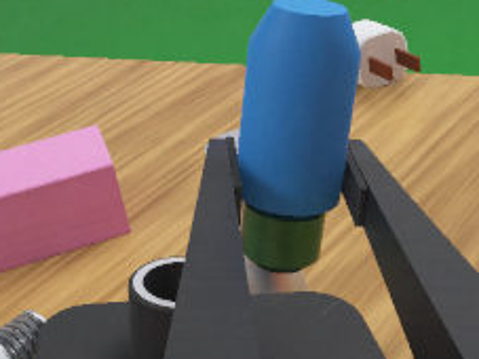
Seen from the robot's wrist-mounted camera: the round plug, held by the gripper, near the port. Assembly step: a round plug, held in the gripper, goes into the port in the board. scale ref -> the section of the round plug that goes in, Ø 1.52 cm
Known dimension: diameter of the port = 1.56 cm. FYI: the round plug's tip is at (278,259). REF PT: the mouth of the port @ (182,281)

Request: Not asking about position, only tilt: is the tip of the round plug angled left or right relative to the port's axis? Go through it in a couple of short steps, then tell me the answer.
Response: Tip at (278,259)
30 mm back along its center line: (297,109)
If it were straight, that would be at (286,108)
The difference has a component of 10.4 px right
At about 5.66 px/mm, that's 10.4 / 5.66 = 1.8 mm
Its rear end leans asin(1.8 / 30) = 3° that way, so its tip points left
Answer: Left

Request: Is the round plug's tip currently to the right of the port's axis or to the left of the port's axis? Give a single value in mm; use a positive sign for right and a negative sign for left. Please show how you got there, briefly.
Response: Tip at (278,259), port at (182,281)
Gap along the axis ≈ 7.4 mm
Pushed straight in, it lands at (276,293)
Its miss has a component of 94.3 px right
Scale that way ≈ 5.18 px/mm
Offset = 94.3 / 5.18 = 18.2 mm
Answer: +18.2

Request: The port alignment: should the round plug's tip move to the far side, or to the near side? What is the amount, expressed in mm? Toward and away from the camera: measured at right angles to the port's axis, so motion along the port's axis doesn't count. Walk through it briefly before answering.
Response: Tip at (278,259), port at (182,281)
Gap along the axis ≈ 7.4 mm
Pushed straight in, it lands at (276,293)
Its miss has a component of 8.3 px to the near side
Scale that way ≈ 2.66 px/mm
Offset = 8.3 / 2.66 = 3.1 mm
Answer: Far side, 3.1 mm

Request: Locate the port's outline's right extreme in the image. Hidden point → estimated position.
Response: (222,282)

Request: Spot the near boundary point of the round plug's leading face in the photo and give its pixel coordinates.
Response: (279,273)

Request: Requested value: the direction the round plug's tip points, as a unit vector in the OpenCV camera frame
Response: [-0.08, 0.93, 0.35]

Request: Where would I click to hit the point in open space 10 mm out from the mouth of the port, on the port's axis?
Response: (183,235)
